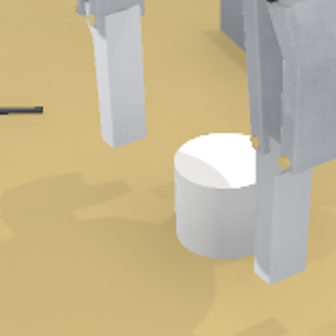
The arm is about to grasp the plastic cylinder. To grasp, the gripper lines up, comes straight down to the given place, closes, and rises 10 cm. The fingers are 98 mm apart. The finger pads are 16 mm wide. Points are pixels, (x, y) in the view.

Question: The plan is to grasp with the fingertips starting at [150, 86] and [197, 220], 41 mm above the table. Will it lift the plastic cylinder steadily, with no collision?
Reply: No
